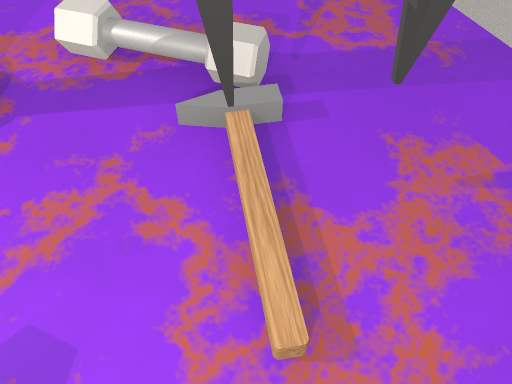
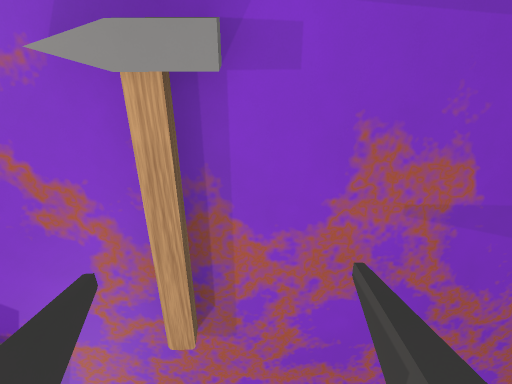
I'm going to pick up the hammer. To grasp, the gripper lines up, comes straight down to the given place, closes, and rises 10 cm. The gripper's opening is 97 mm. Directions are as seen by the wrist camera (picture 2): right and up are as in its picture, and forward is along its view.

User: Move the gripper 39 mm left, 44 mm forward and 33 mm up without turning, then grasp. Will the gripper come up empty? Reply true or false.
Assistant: true

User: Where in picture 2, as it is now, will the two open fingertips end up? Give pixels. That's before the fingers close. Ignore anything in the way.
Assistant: (59, 190) and (252, 184)

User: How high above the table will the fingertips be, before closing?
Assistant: 23 mm
